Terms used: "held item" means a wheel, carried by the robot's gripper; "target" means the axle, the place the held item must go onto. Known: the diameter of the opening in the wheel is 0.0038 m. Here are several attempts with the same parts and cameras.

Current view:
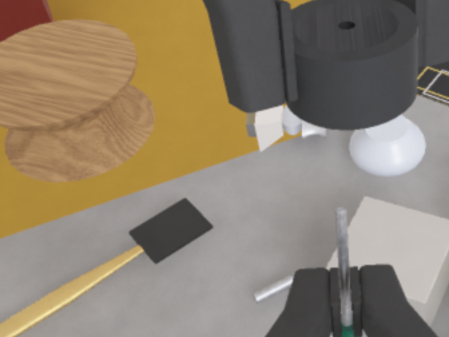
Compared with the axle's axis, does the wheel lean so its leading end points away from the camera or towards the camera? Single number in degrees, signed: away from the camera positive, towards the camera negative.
+10

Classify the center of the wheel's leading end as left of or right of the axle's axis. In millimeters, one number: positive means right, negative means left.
+3.9

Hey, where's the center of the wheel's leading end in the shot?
(350, 94)

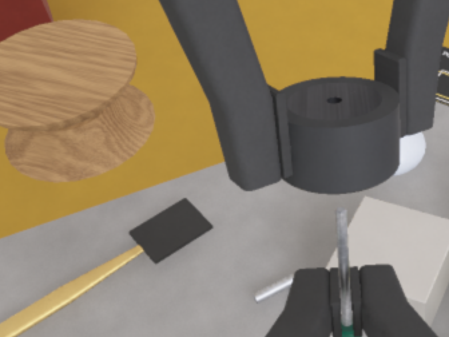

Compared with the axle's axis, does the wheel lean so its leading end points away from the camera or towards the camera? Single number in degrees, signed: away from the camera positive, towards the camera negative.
0

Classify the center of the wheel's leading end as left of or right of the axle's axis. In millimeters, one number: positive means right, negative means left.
0.0

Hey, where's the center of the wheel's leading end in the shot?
(338, 165)

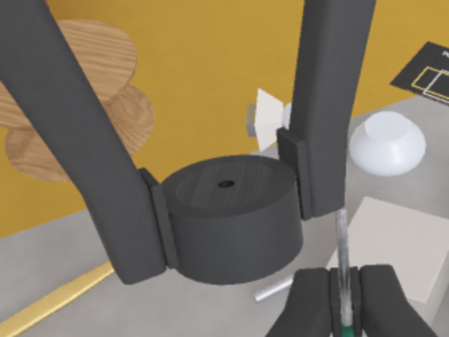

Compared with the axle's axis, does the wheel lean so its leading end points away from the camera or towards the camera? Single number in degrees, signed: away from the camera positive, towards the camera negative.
-2

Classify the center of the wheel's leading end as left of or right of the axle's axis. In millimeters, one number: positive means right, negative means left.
-25.9

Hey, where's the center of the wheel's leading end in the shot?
(238, 249)

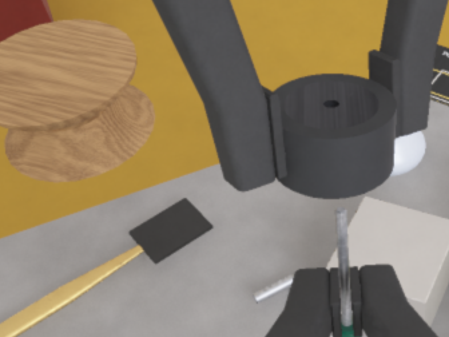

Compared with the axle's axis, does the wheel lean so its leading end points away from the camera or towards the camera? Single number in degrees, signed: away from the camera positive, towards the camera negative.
+7

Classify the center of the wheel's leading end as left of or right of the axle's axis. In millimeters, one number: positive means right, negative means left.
-1.3

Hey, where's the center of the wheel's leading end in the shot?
(332, 164)

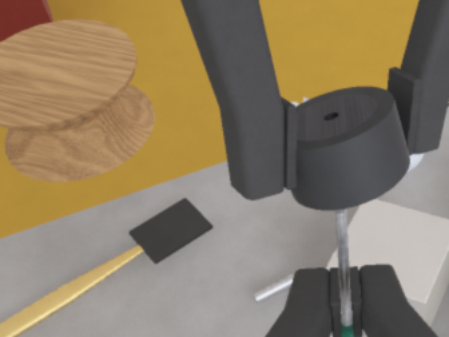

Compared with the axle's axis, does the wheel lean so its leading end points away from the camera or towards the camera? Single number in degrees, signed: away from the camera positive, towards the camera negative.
0

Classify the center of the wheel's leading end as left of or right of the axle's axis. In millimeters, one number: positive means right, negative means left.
+3.1

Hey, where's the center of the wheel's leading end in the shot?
(351, 176)

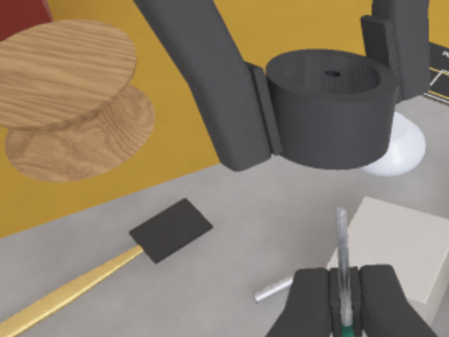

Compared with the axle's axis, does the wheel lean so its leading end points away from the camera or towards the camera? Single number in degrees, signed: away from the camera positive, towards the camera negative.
+2

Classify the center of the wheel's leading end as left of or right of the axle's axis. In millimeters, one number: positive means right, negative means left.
-2.5

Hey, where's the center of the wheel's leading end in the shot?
(326, 140)

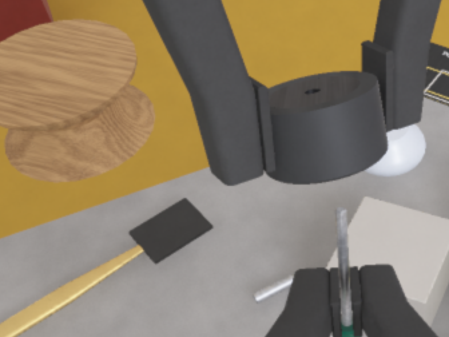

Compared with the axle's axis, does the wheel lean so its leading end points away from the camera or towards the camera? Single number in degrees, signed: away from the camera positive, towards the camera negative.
-6

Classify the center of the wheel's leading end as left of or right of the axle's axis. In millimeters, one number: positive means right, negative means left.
-2.7

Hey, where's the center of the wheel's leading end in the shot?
(326, 159)
